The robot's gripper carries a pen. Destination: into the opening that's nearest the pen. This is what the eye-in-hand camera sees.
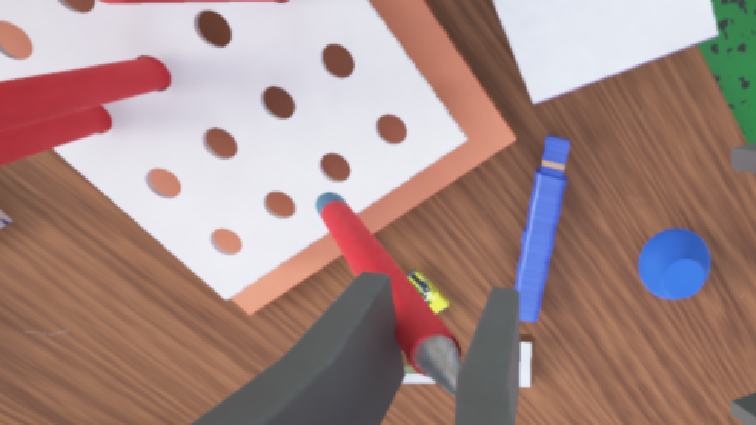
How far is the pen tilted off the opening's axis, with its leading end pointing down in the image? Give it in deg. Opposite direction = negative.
1
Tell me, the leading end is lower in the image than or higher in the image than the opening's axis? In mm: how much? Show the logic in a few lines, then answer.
Leading end at (330, 205), opening at (334, 168)
Gap along the axis ≈ 23.1 mm
Pushed straight in, it lands at (348, 184)
Its miss has a component of 18.0 px down in the image
Scale that way ≈ 3.31 px/mm
Offset = 18.0 / 3.31 = 5.4 mm
=> lower, 5.4 mm
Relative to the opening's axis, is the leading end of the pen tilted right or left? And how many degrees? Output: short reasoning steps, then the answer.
Leading end at (330, 205)
50 mm back along its center line: (366, 256)
If it were straight, that would be at (274, 271)
The difference has a component of 89.1 px right
At about 4.8 px/mm, that's 89.1 / 4.8 = 18.6 mm
Its tail end leans asin(18.6 / 50) = 22° that way, so its leading end points left
=> left, 22°
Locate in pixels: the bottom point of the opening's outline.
(338, 182)
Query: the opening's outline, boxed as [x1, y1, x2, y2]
[318, 152, 350, 182]
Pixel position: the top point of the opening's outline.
(330, 152)
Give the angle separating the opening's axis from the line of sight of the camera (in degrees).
20°
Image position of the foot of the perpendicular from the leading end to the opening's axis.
(315, 187)
